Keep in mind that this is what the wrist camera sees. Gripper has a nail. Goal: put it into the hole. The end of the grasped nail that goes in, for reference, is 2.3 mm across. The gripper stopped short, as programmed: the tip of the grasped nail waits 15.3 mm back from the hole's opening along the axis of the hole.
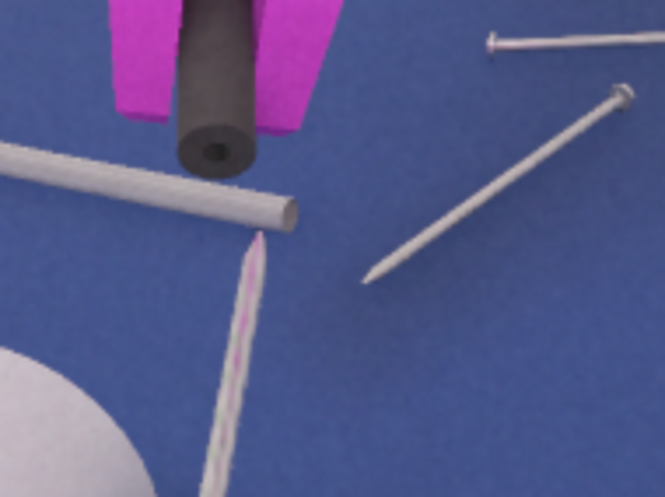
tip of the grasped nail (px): (260,231)
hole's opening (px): (216,152)
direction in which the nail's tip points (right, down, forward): [0.17, -0.90, 0.41]
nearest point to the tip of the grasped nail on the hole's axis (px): (217,273)
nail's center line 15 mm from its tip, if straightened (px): (264,364)
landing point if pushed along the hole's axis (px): (257,108)
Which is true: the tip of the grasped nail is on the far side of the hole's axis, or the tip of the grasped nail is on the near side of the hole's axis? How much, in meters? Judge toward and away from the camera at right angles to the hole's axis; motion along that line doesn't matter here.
0.006 m to the near side
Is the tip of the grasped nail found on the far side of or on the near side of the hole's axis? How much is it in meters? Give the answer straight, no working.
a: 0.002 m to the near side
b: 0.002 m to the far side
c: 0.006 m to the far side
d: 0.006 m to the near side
d
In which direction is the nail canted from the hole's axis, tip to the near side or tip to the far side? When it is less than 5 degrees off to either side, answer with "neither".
neither
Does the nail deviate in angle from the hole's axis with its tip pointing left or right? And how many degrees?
9 degrees right
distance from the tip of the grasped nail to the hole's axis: 0.008 m
